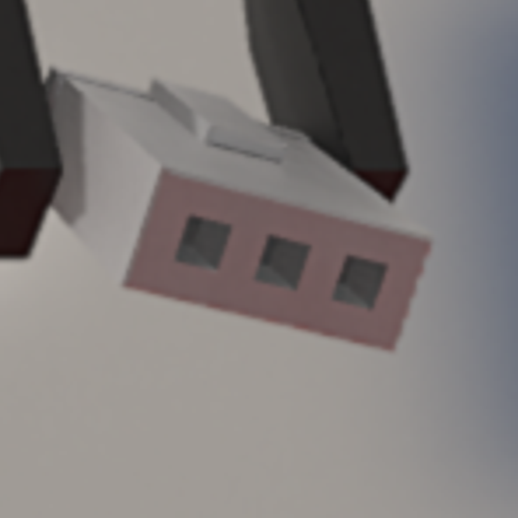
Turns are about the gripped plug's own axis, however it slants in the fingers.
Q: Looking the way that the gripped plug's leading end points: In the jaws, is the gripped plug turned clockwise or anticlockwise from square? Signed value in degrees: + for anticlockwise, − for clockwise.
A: +14
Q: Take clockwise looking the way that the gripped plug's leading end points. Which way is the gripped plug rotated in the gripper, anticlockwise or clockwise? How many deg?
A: 14 degrees anticlockwise
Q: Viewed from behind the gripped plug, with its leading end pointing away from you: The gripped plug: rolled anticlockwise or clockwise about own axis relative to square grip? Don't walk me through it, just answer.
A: anticlockwise
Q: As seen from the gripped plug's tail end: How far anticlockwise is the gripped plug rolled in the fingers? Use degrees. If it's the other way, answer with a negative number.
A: +14
